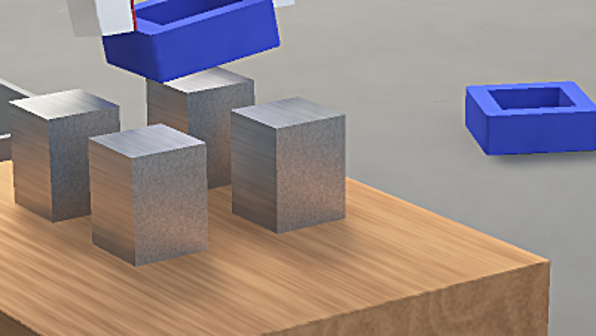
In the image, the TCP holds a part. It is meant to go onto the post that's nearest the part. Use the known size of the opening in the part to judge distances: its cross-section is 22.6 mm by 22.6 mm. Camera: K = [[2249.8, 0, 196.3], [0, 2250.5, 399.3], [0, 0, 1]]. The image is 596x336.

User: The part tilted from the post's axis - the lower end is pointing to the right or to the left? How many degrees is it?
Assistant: 9 deg right
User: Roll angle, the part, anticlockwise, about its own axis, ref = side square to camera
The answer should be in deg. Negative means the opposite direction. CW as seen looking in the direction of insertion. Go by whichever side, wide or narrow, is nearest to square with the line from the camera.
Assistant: 23
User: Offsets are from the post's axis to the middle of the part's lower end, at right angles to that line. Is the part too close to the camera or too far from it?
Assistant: Too far
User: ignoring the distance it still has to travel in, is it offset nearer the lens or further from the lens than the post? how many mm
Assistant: further from the lens, 5.7 mm
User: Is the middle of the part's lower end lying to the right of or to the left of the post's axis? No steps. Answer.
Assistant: Left
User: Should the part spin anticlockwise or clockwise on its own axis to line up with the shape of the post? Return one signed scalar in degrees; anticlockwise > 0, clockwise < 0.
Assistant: 6
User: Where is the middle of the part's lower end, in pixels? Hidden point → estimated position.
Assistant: (192, 54)
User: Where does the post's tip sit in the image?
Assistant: (199, 78)
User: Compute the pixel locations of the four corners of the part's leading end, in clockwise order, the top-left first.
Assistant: (104, 63), (222, 26), (283, 45), (161, 84)
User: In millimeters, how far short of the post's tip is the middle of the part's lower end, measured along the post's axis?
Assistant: 4.7 mm
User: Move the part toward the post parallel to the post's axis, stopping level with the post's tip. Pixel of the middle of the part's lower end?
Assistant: (193, 72)
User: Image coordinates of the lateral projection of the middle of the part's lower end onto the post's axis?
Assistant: (199, 59)
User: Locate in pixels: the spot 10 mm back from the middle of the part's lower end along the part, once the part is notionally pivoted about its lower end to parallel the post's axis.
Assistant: (191, 14)
